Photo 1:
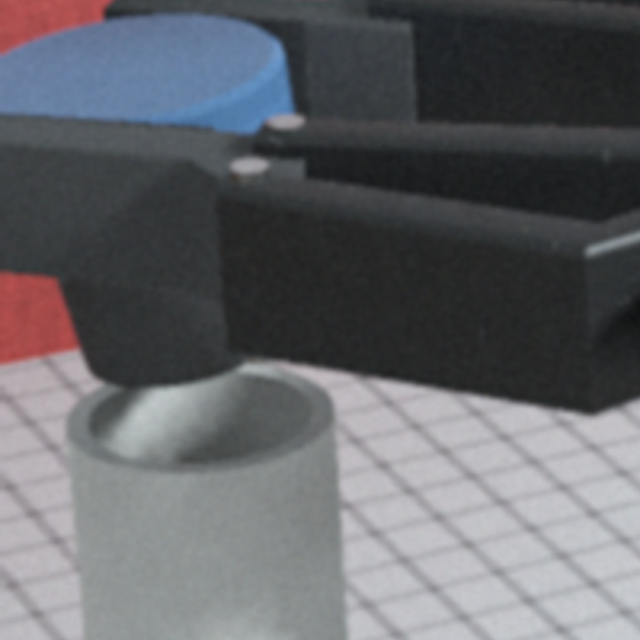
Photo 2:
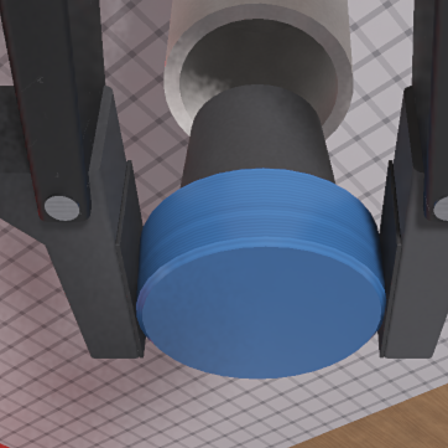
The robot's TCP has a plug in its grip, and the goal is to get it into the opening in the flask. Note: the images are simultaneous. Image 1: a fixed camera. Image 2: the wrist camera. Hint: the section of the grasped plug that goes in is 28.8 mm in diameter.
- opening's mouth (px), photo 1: [201, 416]
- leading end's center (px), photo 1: [177, 349]
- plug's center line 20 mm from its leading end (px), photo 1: [151, 212]
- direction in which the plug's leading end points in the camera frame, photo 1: [0.05, 0.89, 0.45]
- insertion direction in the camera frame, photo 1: [-0.04, 0.91, 0.42]
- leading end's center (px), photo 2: [256, 135]
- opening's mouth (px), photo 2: [258, 89]
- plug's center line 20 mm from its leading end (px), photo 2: [259, 220]
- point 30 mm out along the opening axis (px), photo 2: [256, 204]
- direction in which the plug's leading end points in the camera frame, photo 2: [-0.03, -0.87, 0.50]
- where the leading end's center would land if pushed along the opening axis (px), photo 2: [257, 101]
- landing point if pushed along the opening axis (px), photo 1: [181, 413]
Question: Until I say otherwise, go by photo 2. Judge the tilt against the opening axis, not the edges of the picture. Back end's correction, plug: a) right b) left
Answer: b
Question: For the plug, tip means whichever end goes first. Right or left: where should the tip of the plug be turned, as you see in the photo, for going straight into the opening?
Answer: right
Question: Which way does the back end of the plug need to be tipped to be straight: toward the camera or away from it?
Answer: The back end needs to be tipped toward the camera.
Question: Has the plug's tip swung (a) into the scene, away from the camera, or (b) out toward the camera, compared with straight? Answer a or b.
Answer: b
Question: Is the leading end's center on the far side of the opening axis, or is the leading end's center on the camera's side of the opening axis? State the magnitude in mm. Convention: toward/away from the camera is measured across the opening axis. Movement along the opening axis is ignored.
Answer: 2.7 mm to the far side
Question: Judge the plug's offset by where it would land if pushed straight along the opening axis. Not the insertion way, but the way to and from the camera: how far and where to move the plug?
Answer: 2.7 mm closer to the camera
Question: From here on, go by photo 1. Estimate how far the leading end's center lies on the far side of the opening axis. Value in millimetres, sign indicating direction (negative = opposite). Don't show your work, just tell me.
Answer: 1.2
